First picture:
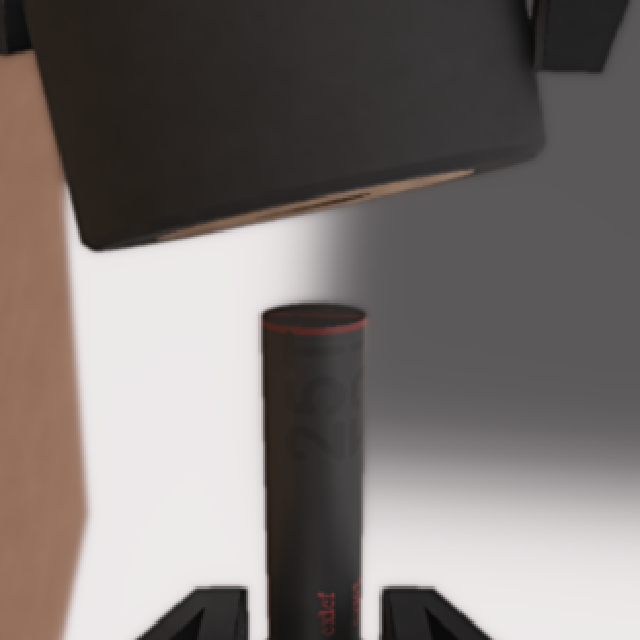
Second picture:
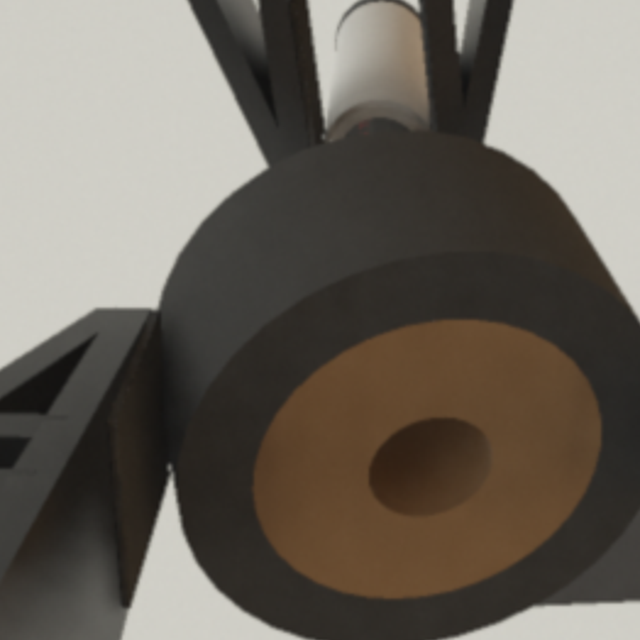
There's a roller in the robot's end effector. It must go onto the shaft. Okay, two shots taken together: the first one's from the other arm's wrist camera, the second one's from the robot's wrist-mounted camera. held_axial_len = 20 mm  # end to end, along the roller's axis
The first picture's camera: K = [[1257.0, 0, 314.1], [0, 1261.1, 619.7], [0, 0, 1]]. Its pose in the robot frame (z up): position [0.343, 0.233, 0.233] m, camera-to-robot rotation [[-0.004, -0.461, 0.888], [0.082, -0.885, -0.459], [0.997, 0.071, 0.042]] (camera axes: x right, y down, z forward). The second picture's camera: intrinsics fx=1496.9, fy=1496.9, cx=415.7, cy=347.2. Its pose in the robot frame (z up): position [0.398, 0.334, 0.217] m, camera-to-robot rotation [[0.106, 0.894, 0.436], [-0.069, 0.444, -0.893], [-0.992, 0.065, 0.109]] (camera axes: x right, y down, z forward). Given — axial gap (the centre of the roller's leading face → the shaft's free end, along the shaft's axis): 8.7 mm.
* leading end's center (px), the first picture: [313, 206]
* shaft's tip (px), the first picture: [313, 314]
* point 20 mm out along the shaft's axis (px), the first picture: [312, 61]
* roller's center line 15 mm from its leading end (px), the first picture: [276, 15]
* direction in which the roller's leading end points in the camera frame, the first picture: [0.20, 0.94, 0.27]
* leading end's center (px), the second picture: [378, 327]
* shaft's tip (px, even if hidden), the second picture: [377, 273]
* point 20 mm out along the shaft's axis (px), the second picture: [375, 369]
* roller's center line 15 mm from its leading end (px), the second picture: [417, 432]
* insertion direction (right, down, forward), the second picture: [-0.02, -0.44, 0.90]
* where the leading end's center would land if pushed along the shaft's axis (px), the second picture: [379, 288]
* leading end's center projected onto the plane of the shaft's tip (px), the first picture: [313, 310]

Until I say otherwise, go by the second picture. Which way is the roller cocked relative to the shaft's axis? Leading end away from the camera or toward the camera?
toward

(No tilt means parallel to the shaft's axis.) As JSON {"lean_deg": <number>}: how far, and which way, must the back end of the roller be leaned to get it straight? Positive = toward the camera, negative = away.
{"lean_deg": 10}

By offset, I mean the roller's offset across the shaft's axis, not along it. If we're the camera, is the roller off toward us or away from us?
away from us

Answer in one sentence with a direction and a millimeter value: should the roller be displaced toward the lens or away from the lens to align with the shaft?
It should be displaced 1.5 mm toward the lens.

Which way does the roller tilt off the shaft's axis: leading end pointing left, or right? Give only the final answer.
left

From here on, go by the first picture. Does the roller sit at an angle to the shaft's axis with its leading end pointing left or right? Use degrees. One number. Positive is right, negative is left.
11

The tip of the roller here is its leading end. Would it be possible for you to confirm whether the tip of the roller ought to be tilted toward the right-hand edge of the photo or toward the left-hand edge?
It ought to be tilted toward the left-hand edge.

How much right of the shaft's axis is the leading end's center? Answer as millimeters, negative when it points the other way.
0.0
